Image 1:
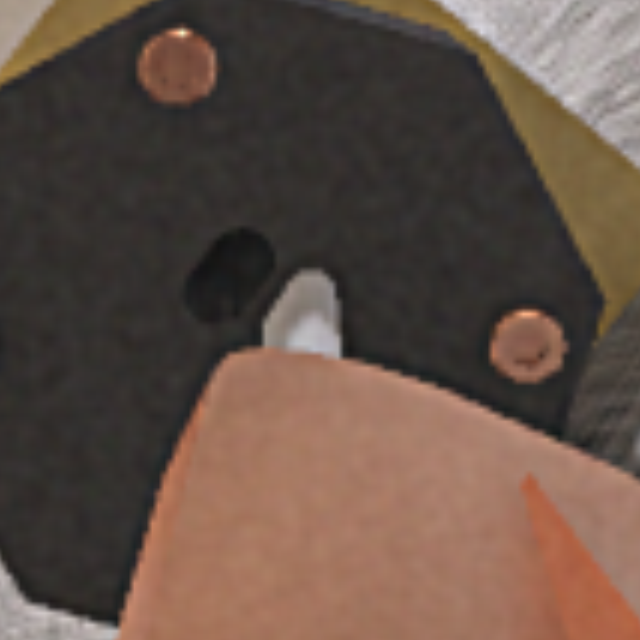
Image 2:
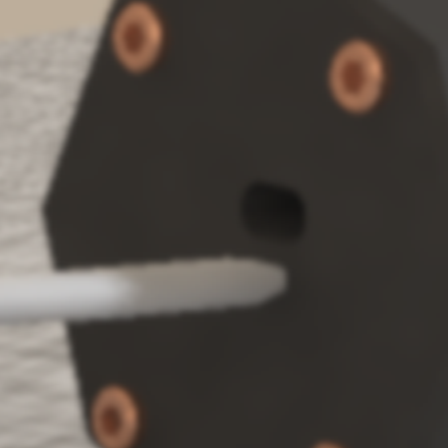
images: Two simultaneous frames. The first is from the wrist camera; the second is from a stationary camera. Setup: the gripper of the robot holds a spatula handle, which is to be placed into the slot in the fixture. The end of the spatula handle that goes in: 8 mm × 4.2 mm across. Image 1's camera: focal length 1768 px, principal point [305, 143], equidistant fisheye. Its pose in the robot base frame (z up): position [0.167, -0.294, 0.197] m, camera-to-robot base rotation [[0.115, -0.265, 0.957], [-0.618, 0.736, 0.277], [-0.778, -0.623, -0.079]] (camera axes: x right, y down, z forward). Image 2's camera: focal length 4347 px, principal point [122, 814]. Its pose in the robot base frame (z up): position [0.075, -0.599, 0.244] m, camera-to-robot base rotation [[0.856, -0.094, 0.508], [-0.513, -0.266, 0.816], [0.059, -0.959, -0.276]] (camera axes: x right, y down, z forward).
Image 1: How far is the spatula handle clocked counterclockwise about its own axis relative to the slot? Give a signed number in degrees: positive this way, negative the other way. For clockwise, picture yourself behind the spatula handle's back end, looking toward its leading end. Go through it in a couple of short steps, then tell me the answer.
Across its leading end, its midline runs from [287, 295] to [311, 310]
Matched to the slot, that would run from [288, 294] to [310, 312]
So it's rolled about 6° counterclockwise
So: 6

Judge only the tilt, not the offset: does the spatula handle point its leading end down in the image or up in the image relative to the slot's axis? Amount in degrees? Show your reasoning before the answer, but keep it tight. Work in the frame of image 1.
Leading end at [299, 303]
10 mm back along its center line: [298, 329]
If it were straight, that would be at [298, 329]
The difference has a component of 0.0 px down in the image
At about 11.87 px/mm, that's 0.0 / 11.87 = 0.0 mm
Its back end leans asin(0.0 / 10) = 0° that way
So: 0 degrees

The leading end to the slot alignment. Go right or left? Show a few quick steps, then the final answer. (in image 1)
Leading end at [299, 303], slot at [228, 276]
Gap along the axis ≈ 2.3 mm
Pushed straight in, it lands at [299, 297]
Its miss has a component of 70.8 px right
Scale that way ≈ 11.28 px/mm
Offset = 70.8 / 11.28 = 6.3 mm
So: left

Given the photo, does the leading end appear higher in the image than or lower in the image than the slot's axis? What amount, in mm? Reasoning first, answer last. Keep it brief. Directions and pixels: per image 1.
Leading end at [299, 303], slot at [228, 276]
Gap along the axis ≈ 2.3 mm
Pushed straight in, it lands at [299, 297]
Its miss has a component of 21.0 px down in the image
Scale that way ≈ 11.03 px/mm
Offset = 21.0 / 11.03 = 1.9 mm
So: 1.9 mm lower
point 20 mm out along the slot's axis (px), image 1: [217, 328]
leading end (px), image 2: [269, 279]
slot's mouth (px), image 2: [273, 213]
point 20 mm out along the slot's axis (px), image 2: [122, 223]
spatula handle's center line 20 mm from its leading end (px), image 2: [118, 291]
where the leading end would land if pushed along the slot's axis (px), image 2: [285, 277]

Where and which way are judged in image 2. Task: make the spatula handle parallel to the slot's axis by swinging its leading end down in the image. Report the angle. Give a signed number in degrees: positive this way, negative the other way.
0
